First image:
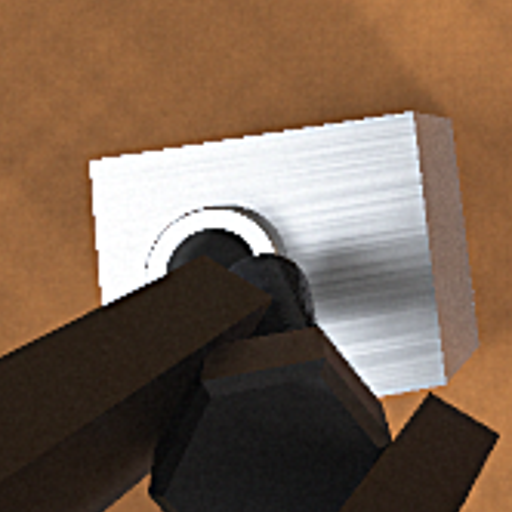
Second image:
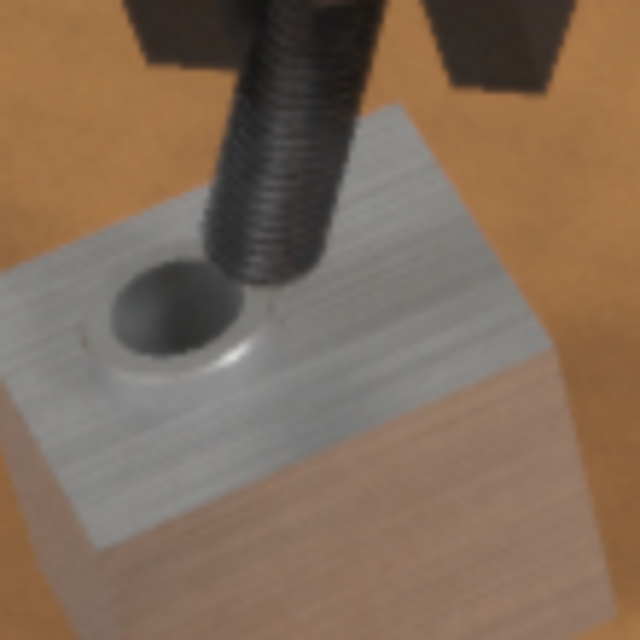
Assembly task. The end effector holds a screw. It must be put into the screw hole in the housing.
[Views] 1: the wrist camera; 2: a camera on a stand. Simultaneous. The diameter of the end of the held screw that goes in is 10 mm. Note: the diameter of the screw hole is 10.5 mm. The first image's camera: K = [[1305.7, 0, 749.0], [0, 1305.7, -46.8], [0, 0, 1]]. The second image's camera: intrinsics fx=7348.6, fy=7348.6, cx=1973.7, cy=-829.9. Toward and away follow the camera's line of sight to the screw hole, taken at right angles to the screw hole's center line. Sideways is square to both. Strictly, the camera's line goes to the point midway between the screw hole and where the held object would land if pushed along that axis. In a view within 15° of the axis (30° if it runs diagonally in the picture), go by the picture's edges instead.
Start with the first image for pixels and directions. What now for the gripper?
Swing the screw's back end 15° toward the top of the picture and 13° to the far side, pivoting on its tip. Move the screw 4.1 mm toward the top of the picture and 6.6 mm to the far side. Then guide it straight in.
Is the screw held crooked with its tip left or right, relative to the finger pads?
left
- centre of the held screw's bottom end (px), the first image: (263, 295)
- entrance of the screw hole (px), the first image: (211, 273)
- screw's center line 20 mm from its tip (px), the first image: (266, 353)
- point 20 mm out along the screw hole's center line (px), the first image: (146, 291)
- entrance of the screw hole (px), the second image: (176, 307)
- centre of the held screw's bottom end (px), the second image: (262, 241)
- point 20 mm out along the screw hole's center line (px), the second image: (126, 128)
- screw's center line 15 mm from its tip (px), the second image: (292, 120)
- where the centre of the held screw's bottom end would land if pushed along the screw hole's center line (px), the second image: (276, 293)
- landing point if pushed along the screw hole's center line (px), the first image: (277, 289)
